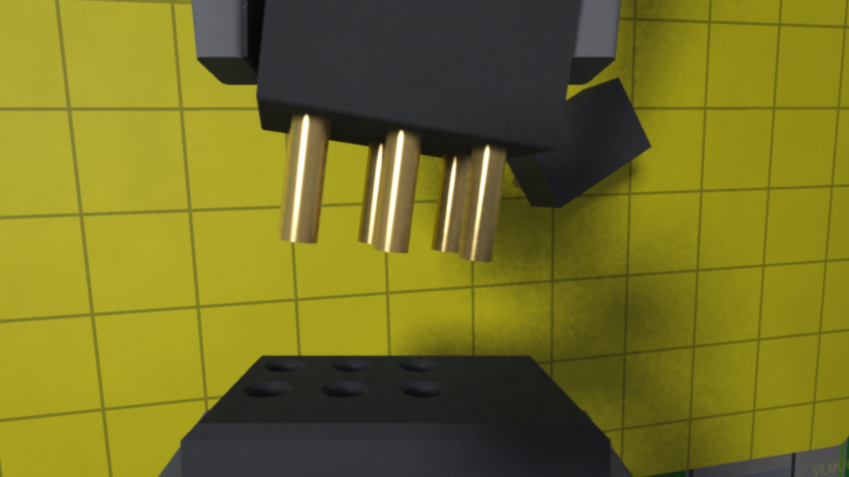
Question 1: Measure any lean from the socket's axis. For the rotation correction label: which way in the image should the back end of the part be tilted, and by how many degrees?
Left, 7.0°
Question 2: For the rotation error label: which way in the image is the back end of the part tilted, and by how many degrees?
Right, 7.0°
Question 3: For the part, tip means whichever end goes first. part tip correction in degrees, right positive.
7.0
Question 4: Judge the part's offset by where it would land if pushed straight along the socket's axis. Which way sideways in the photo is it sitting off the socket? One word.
right
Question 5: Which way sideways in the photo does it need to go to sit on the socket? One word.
left
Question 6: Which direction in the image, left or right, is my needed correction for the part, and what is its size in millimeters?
Left, 5 mm
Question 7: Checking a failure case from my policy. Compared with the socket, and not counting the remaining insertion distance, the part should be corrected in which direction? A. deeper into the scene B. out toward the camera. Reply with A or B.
A
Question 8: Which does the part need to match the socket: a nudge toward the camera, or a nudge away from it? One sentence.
It needs a nudge away from the camera.
